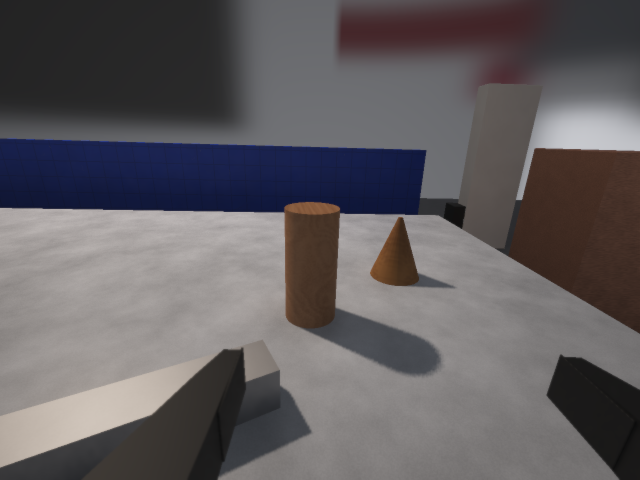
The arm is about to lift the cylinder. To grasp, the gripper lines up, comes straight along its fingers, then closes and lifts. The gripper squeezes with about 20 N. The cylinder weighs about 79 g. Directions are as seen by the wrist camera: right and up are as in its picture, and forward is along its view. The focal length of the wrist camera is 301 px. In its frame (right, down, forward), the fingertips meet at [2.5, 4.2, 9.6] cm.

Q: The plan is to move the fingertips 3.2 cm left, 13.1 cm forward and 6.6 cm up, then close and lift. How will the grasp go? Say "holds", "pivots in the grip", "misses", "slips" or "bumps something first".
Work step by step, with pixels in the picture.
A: Open fingertips: [245, 206] and [376, 209]
Their height above the table: 9.4 cm
Way in: clear.
The fingers overlap it by 1.7 cm from their tips.
Width at the pads: 4.1 cm
Once gripped, the pads press on it about 15° from head-on.
Weight: about 79 g
Center of mass: [311, 264]
The pads can hold that.
Answer: holds

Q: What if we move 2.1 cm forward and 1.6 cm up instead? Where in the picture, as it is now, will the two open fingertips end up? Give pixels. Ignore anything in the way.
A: [258, 303] and [511, 309]

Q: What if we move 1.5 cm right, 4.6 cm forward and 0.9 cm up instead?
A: [301, 307] and [510, 312]
